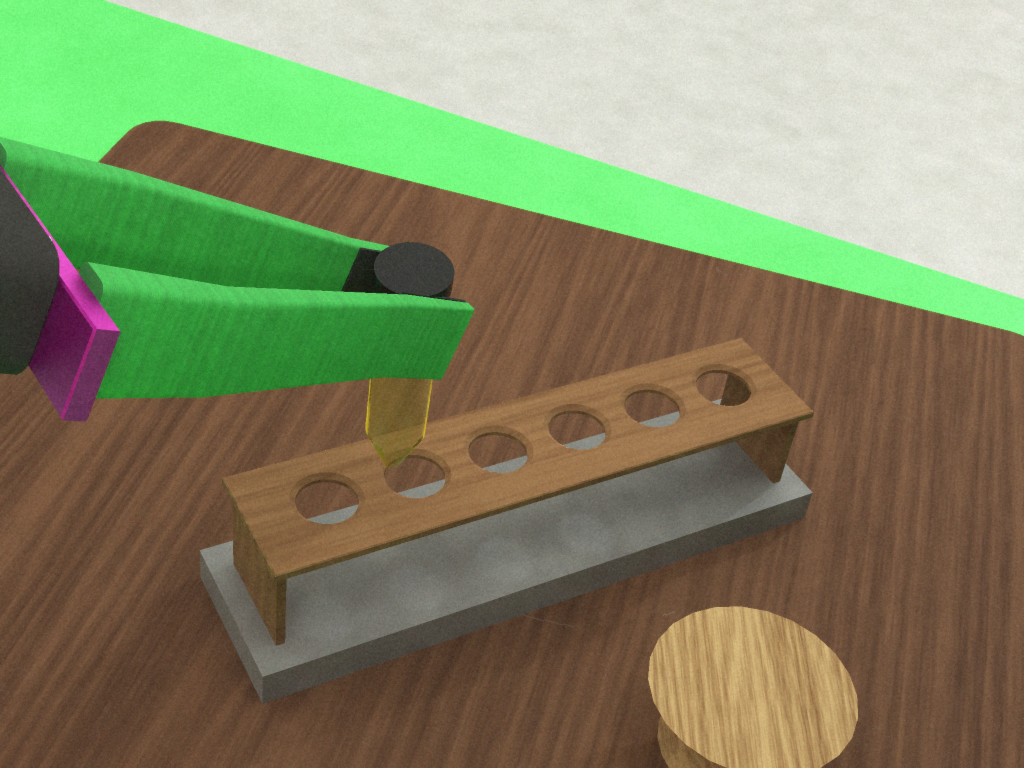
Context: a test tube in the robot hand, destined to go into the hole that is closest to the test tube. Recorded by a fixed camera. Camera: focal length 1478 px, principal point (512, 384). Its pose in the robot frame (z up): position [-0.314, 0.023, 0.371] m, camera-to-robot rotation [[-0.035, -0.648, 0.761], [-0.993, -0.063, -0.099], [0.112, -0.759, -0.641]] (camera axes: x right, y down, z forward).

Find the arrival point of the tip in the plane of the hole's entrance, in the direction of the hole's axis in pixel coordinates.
(389, 482)
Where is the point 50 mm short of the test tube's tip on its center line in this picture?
(404, 349)
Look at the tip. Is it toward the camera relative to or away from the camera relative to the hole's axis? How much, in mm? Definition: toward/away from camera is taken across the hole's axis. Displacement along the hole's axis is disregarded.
toward, 5.0 mm
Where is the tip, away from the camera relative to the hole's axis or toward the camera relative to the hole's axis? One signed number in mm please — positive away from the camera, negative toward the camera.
-5.0
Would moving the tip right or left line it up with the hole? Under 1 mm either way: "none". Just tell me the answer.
right
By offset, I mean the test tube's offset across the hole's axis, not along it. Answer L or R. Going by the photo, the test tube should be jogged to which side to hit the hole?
R
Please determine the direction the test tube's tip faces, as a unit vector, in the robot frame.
[0.11, 0.02, -0.99]
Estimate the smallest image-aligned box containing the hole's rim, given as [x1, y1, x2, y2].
[384, 451, 445, 494]
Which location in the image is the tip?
(391, 462)
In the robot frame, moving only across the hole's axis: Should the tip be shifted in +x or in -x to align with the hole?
+x
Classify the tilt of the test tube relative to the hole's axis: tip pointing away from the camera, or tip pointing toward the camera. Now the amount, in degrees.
away, 6°
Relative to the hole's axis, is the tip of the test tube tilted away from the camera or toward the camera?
away
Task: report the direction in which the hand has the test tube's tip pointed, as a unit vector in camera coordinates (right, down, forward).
[-0.13, 0.68, 0.72]
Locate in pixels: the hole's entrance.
(415, 473)
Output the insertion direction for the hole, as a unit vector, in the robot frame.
[0.00, 0.00, -1.00]
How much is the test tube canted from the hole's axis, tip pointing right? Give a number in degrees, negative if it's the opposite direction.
-1
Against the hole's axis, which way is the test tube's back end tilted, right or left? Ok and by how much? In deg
right, 1°
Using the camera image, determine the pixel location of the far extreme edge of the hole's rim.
(416, 452)
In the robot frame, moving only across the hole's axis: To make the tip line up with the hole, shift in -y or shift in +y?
-y
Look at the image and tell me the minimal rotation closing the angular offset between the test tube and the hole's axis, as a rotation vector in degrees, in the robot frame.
[-1, 6, 0]
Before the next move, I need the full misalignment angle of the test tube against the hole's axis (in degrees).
7°
